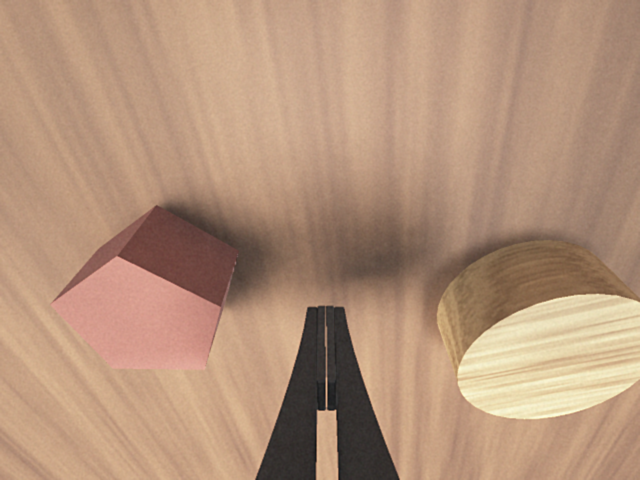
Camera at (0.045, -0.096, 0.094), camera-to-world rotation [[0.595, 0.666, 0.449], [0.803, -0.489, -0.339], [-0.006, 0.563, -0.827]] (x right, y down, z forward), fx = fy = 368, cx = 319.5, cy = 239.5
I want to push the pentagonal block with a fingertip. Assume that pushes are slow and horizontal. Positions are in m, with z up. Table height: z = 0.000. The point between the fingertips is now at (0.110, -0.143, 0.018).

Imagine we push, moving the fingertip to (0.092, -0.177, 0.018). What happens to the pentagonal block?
It slides, and turns clockwise by about 15° (seen from above).
